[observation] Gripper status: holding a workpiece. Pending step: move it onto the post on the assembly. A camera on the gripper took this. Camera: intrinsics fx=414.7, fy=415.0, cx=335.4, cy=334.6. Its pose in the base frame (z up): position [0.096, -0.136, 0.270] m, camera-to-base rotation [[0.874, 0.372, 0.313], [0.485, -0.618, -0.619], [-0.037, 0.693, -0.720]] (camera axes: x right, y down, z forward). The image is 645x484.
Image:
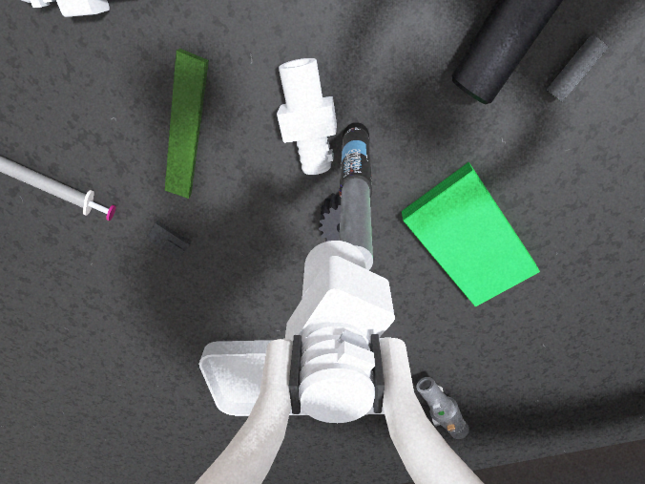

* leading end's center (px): (335, 266)
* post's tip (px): (355, 261)
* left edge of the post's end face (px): (337, 260)
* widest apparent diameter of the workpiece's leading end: 61 px
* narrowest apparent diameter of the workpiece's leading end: 51 px
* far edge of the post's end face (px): (354, 275)
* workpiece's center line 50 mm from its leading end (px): (336, 379)
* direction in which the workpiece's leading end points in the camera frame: [-0.01, -0.69, 0.72]
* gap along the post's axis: 1.6 cm
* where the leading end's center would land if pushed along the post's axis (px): (336, 242)

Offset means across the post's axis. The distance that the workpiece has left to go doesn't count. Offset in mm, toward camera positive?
8 mm

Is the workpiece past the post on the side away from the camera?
No

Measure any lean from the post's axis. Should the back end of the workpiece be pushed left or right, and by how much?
Left, 2.5°

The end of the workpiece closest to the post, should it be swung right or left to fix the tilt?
It should be swung right.

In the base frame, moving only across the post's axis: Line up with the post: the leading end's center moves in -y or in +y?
-y

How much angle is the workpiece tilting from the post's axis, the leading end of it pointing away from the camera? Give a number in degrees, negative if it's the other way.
+0.3

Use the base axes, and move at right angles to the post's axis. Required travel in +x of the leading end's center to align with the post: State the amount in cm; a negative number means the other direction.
+1.0

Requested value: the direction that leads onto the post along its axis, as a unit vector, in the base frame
[0.00, 0.00, -1.00]

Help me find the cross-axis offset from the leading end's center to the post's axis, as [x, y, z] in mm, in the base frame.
[10.1, -3.8, 0.0]
